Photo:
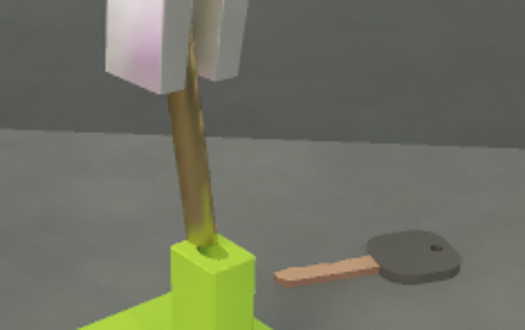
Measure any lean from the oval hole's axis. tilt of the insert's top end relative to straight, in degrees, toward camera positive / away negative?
+3°
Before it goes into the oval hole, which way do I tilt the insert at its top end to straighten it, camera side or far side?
Far side
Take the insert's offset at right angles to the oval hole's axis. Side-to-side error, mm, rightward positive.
-2.5 mm
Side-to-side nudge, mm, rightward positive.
2.5 mm
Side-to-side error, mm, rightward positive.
-2.5 mm
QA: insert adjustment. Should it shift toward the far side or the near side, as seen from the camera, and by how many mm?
Near side, 4.1 mm
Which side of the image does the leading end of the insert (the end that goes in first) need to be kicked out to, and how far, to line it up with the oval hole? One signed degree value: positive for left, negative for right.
7°
